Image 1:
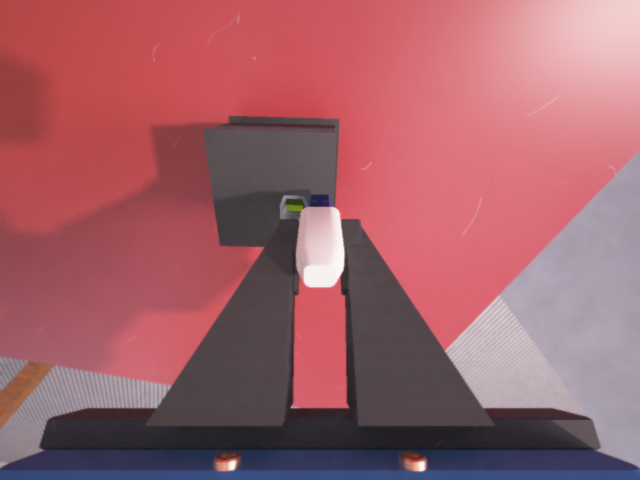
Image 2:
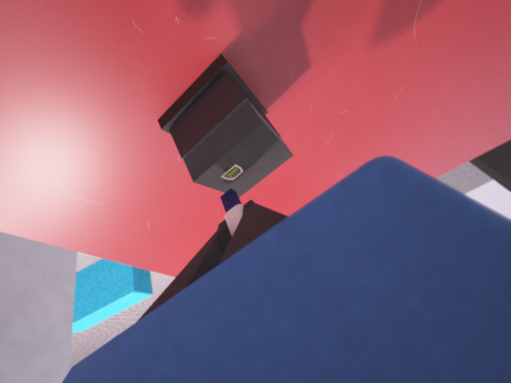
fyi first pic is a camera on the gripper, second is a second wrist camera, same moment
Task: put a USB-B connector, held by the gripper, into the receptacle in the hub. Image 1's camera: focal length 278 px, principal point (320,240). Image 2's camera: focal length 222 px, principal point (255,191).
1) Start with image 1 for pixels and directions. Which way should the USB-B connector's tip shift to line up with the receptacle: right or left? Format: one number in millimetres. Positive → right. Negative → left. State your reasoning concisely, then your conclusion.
Tip at (320,203), receptacle at (294,208)
Gap along the axis ≈ 6.3 mm
Pushed straight in, it lands at (320,198)
Its miss has a component of 24.0 px right
Scale that way ≈ 2.7 px/mm
Offset = 24.0 / 2.7 = 8.9 mm
So: -8.9

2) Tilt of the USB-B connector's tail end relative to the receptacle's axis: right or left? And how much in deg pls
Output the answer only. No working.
2° right

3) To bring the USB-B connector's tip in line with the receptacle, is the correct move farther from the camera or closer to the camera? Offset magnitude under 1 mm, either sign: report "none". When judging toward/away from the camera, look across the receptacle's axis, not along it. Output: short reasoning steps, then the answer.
Image 1: tip at (320,203), receptacle at (294,208)
Image 2: tip at (229,194), receptacle at (233,173)
Let g be the gap along the axis, d the offset away from image 1's camera, and s the offset to the right in image 1
s ≈ 8.9 mm
In image 1 it looks -4.1 mm out along the axis: 0.33 g + 0.93 d - 0.12 s = -4.1
In image 2 it looks 9.2 mm out along the axis: 0.85 g - 0.51 d + 0.12 s = 9.2
Solving: g = 6.3 mm, d = -5.5 mm
So: Farther

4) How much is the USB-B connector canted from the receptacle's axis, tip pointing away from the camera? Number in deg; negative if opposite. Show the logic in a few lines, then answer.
If it were straight, the USB-B connector would be seen about 18° from end-on
It's seen about 27° from end-on
Its tail end leans 27 - 18 = 9° farther from the camera, so its tip points closer to the camera
So: -9

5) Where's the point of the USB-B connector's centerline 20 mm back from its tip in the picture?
(320,235)

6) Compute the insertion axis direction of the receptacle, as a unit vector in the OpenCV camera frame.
[0.00, -0.43, 0.90]

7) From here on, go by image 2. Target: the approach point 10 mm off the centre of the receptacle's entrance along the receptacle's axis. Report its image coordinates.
(241,187)

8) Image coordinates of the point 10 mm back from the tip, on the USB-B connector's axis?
(235,208)

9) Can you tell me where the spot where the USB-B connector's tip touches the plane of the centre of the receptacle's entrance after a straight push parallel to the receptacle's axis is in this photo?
(224,185)

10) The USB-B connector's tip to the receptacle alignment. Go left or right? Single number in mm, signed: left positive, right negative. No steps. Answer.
-7.2

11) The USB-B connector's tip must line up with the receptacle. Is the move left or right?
Right
